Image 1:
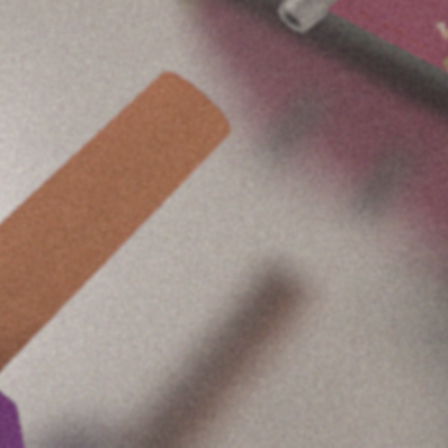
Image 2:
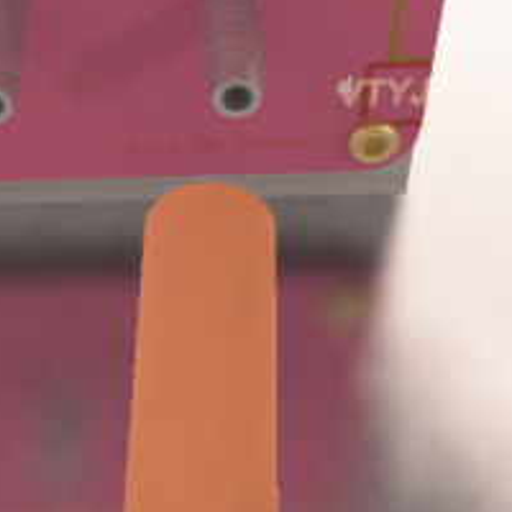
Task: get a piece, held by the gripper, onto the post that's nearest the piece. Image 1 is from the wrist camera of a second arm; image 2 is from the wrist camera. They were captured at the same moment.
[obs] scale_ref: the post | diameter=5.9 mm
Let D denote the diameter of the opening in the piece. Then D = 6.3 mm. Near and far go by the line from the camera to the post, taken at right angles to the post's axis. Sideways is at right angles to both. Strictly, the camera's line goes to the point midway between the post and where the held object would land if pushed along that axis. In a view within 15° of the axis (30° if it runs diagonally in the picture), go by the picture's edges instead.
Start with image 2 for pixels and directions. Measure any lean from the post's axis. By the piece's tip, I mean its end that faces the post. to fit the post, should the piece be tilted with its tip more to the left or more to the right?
left
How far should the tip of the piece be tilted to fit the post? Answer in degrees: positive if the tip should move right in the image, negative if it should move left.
-3°
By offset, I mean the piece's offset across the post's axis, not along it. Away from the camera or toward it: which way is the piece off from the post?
away
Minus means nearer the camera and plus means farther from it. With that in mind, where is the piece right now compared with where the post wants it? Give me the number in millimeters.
+1.4 mm
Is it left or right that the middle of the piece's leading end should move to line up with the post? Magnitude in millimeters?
3.1 mm right
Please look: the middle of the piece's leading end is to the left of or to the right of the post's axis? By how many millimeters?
3.1 mm left
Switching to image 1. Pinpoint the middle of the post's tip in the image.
(292,19)
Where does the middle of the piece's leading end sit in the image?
(198,101)
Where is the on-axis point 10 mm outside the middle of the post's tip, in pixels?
(241,74)
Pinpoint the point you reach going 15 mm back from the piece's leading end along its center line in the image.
(102,195)
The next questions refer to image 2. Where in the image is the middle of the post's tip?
(237,98)
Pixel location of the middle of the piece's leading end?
(210,228)
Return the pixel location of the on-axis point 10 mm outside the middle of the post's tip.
(241,172)
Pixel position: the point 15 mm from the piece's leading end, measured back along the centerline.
(205,360)
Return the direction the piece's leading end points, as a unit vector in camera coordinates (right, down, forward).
[0.04, -0.83, 0.56]
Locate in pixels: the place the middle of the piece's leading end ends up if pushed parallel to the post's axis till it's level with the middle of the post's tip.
(205,112)
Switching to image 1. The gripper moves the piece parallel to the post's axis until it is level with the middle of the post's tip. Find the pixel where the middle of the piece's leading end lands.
(277,17)
